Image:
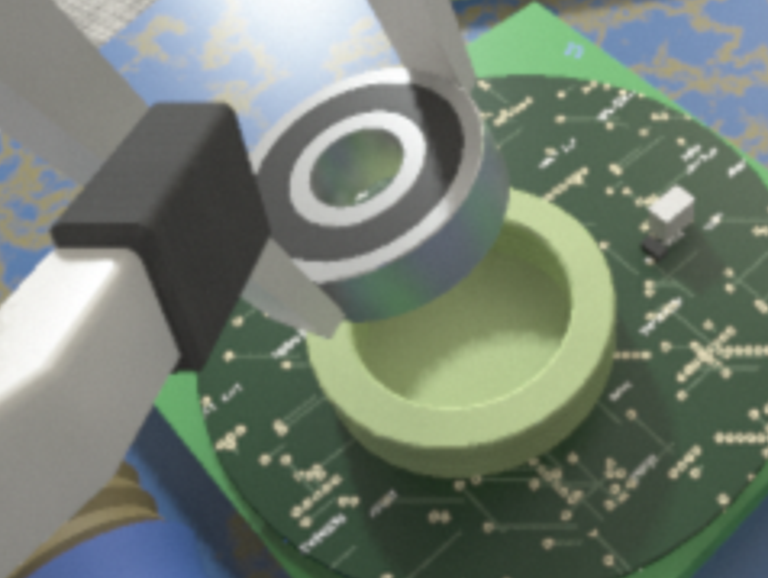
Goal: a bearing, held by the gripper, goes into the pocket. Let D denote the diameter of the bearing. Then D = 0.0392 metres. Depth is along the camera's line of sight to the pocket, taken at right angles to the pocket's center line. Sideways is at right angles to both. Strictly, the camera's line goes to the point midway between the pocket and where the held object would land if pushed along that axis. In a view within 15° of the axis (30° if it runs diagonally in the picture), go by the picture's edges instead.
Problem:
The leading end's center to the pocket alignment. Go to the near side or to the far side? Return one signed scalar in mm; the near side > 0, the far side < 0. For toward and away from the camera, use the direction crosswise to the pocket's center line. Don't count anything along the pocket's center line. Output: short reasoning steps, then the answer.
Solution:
Leading end at [390, 212], pocket at [462, 304]
Gap along the axis ≈ 27.4 mm
Pushed straight in, it lands at [422, 302]
Its miss has a component of 13.6 px to the far side
Scale that way ≈ 4.66 px/mm
Offset = 13.6 / 4.66 = 2.9 mm
Answer: 2.9
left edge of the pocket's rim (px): [352, 339]
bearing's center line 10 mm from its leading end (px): [361, 173]
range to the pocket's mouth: 17.5 cm
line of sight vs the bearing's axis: 45°
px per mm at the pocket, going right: 5.7
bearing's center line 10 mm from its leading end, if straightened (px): [376, 172]
